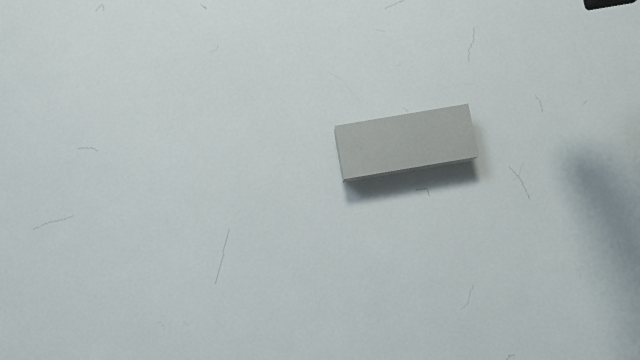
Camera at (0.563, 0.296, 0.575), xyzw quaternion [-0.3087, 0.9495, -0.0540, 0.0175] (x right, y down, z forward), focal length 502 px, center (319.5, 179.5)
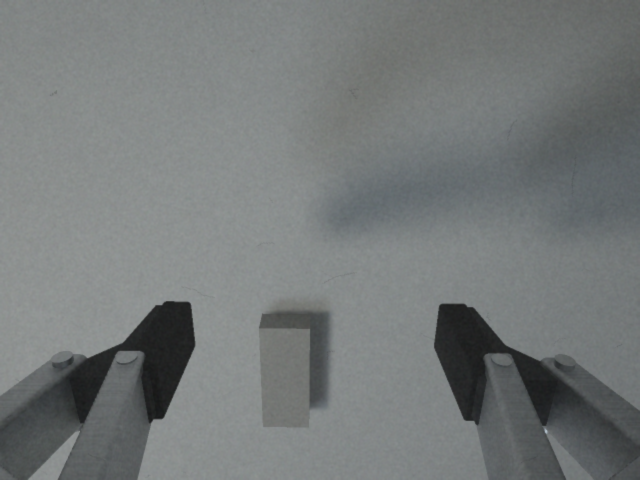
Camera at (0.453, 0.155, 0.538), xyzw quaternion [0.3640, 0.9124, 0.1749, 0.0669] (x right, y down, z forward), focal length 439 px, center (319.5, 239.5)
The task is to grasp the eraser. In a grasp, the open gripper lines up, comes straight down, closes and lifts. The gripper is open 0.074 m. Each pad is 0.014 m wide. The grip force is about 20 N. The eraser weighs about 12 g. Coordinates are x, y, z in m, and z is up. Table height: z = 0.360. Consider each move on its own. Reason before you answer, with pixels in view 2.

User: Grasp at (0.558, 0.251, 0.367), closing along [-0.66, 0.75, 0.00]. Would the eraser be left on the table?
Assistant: Open fingertips: (219, 378) and (373, 388)
Their height above the table: 0.007 m
Way in: clear.
The fingers overlap it by 0.005 m from their tips.
Width at the pads: 0.022 m
Once gripped, the pads press on it head-on.
Weight: about 12 g
Center of mass: (286, 371), 0.006 m horizontally from the middle of where it's gripped
The pads can hold that.
Answer: No.

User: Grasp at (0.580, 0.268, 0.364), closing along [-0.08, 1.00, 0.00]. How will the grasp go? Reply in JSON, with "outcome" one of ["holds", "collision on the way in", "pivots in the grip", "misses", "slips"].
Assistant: Open fingertips: (231, 383) and (342, 458)
Their height above the table: 0.004 m
Way in: clear.
The fingers overlap it by 0.009 m from their tips.
They meet a corner or a slope.
That's too steep for friction to hold.
Answer: {"outcome": "slips"}
